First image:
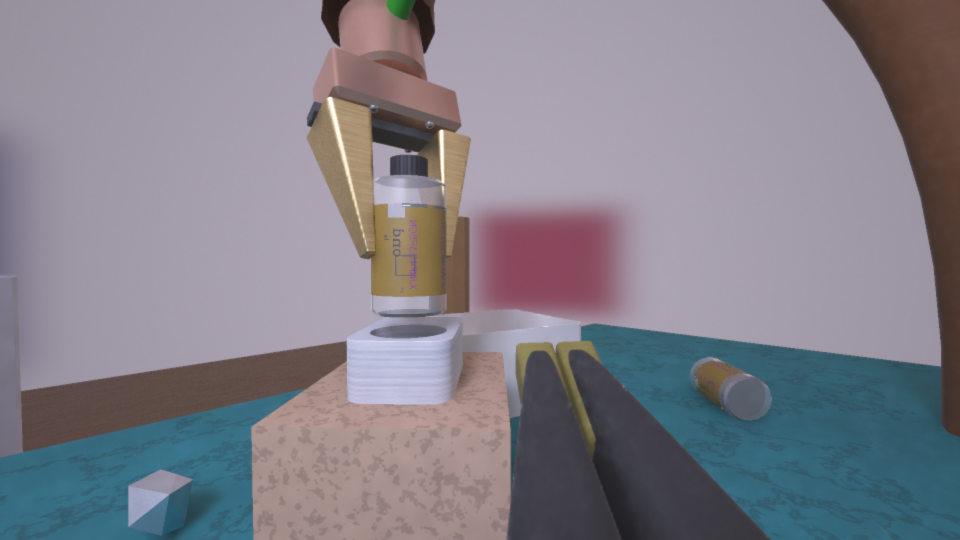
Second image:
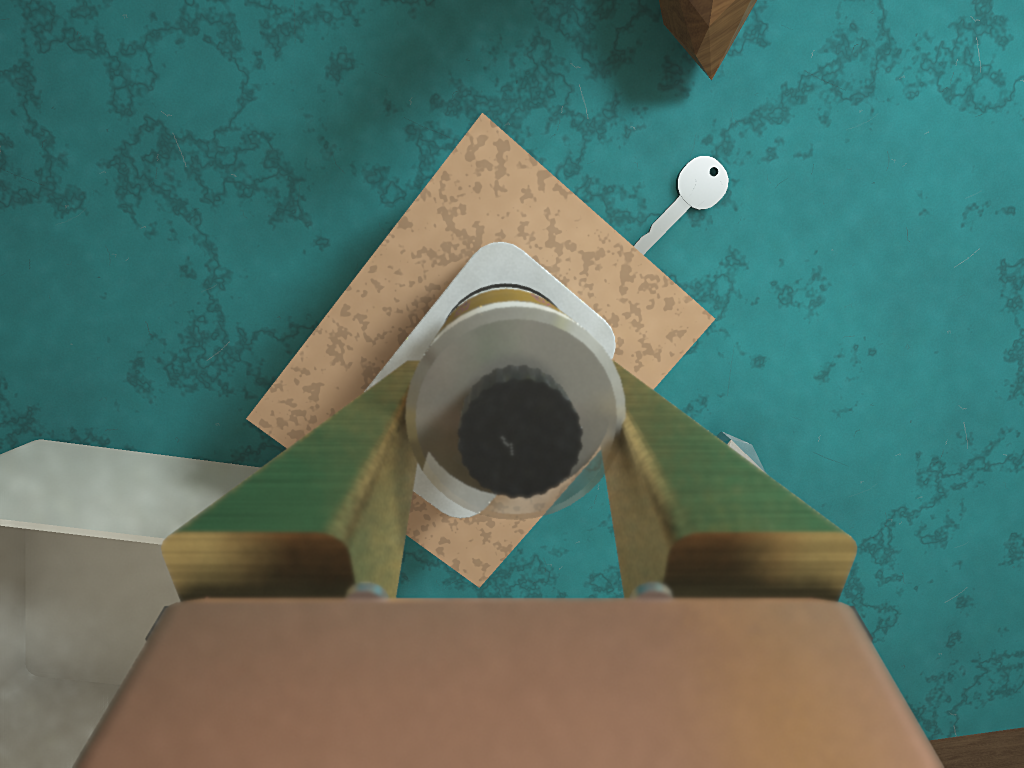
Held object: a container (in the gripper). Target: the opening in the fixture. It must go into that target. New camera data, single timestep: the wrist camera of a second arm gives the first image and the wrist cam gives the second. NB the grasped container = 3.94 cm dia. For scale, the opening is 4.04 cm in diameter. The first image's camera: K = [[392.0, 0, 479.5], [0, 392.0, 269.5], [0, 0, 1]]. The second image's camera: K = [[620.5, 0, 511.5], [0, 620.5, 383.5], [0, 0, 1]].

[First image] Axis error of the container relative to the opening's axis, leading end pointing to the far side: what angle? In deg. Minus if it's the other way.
0
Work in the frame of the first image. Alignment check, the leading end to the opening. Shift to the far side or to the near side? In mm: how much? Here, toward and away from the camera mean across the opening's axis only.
Near side, 0.2 mm
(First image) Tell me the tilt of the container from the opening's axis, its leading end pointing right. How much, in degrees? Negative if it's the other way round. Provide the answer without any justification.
0
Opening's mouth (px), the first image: [409, 330]
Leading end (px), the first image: [409, 312]
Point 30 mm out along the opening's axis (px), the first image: [408, 274]
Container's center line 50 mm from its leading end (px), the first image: [409, 218]
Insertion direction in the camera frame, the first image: [0.00, 1.00, 0.03]
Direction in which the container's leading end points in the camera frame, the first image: [0.00, 1.00, 0.02]
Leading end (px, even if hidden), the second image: [505, 356]
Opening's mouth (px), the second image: [505, 351]
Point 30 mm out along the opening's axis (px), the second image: [509, 369]
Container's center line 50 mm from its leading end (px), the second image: [512, 395]
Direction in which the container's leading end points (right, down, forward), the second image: [-0.04, -0.20, 0.98]
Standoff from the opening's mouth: 9.5 mm
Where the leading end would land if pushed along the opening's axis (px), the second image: [504, 351]
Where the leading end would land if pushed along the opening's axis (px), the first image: [409, 330]
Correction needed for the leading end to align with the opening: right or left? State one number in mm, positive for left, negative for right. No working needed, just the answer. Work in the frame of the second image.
-0.3
